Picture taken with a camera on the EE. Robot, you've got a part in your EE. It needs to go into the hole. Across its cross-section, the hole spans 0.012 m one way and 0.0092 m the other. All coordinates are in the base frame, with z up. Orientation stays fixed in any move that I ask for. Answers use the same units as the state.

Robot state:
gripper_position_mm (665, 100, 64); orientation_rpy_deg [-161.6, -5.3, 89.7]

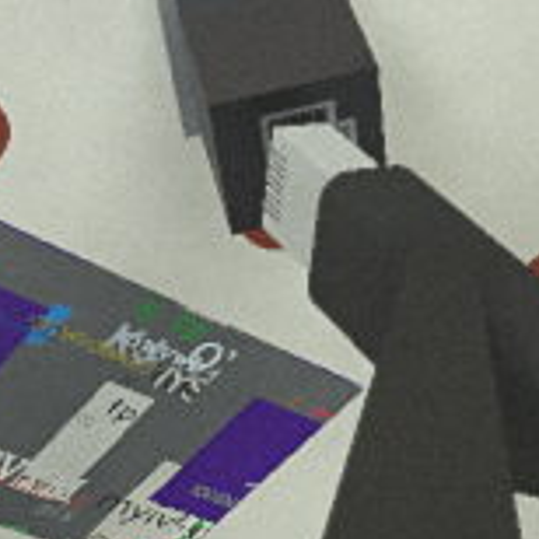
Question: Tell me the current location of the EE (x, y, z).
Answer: (665, 100, 64)
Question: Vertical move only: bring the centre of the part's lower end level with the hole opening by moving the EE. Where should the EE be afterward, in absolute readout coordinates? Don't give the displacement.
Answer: (665, 100, 57)
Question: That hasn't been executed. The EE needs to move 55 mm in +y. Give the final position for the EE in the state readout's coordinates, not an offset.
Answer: (665, 155, 64)
